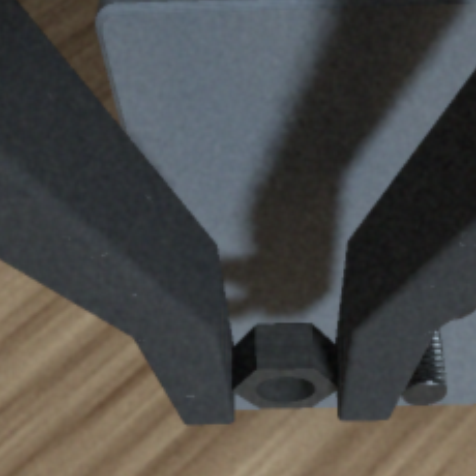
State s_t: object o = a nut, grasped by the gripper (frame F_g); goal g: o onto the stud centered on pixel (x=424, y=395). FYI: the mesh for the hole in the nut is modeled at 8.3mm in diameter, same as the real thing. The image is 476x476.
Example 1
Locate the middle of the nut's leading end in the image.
[284, 345]
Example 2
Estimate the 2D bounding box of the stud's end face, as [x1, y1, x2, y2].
[402, 383, 447, 406]
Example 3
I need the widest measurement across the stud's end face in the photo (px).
46 px
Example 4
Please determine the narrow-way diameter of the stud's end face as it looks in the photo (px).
22 px
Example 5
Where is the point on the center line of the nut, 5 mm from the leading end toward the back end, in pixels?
[285, 378]
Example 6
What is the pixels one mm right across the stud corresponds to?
5.9
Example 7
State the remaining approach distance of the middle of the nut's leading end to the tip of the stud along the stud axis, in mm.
5 mm
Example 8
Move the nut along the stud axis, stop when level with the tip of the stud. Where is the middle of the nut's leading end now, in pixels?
[283, 314]
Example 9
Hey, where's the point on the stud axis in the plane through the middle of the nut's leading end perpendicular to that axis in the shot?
[427, 421]
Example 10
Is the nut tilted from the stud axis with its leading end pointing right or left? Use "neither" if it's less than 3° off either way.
neither
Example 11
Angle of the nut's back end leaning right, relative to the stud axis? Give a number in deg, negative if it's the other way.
-1
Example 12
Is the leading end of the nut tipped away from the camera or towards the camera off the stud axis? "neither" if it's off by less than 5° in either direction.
towards
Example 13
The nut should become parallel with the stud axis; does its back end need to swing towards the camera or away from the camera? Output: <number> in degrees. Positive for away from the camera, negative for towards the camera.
-7
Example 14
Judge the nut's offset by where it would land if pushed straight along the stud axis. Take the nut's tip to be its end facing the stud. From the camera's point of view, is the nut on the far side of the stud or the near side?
The near side
